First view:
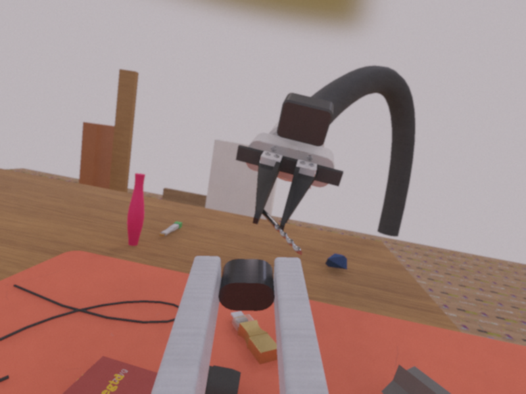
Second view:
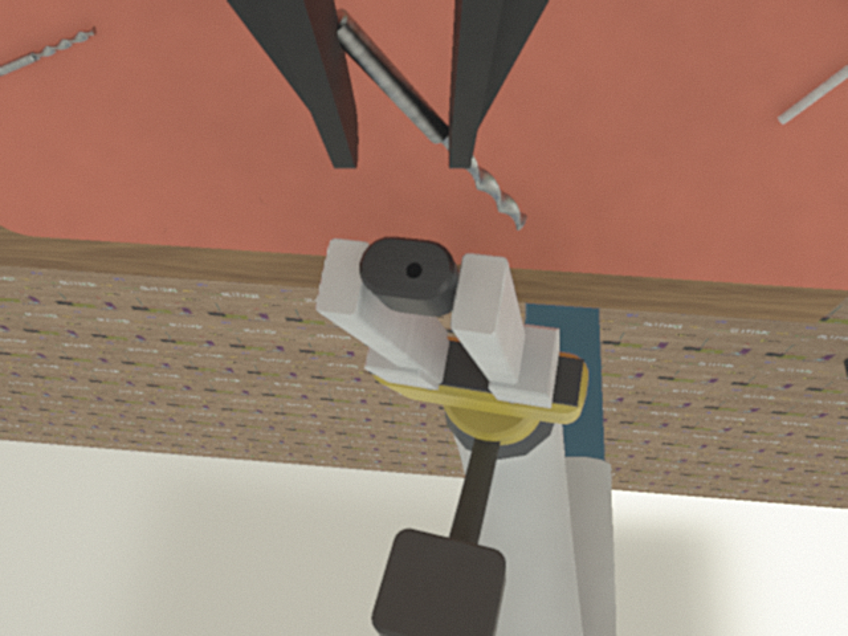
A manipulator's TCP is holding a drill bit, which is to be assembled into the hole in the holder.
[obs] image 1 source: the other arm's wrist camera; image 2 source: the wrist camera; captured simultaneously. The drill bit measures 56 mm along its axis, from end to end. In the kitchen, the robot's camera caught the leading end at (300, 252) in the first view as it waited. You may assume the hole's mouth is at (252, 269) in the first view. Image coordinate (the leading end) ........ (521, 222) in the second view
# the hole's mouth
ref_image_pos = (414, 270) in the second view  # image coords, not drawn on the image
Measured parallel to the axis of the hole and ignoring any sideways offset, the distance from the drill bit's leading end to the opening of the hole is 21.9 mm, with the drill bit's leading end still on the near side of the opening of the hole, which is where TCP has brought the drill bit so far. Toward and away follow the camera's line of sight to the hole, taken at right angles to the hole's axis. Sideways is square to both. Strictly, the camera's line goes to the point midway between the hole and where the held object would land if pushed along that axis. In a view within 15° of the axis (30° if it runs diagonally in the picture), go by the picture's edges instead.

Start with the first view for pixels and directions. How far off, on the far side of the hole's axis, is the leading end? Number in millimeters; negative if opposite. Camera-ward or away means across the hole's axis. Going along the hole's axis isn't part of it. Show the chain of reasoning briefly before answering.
The first view: leading end at (300, 252), hole at (252, 269)
The second view: leading end at (521, 222), hole at (414, 270)
Let g be the gap along the axis, d the offset away from the first view's camera, and s the offset to the right in the first view
s ≈ 23.5 mm
In the first view it looks 9.0 mm out along the axis: 0.6 g - 0.79 d + 0.11 s = 9.0
In the second view it looks -4.2 mm out along the axis: 0.37 g + 0.57 d - 0.73 s = -4.2
Solving: g = 21.9 mm, d = 8.5 mm
Answer: +8.5
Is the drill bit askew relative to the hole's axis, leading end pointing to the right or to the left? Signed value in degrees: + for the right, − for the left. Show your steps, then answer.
Leading end at (300, 252)
50 mm back along its center line: (265, 214)
If it were straight, that would be at (291, 210)
The difference has a component of 25.9 px to the left
At about 1.51 px/mm, that's 25.9 / 1.51 = 17.2 mm
Its tail end leans asin(17.2 / 50) = 20° that way, so its leading end points to the right
Answer: +20
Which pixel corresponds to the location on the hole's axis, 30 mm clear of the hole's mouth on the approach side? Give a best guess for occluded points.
(253, 234)
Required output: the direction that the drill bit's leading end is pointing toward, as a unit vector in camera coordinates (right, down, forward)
[0.35, 0.34, -0.87]
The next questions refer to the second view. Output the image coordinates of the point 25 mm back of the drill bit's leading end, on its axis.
(458, 154)
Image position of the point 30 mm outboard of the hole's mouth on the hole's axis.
(378, 220)
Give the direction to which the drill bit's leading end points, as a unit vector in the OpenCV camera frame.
[0.51, 0.29, 0.81]
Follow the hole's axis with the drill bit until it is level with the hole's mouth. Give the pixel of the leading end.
(527, 260)
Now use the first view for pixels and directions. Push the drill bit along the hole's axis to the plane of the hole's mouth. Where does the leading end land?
(306, 280)
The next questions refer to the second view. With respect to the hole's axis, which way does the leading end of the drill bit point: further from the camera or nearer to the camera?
nearer
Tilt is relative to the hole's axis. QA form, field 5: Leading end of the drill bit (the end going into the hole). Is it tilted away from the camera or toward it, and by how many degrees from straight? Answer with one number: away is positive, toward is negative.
-13°
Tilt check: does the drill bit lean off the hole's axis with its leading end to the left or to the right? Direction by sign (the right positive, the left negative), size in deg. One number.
+16
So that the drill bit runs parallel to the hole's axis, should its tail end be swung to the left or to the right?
right
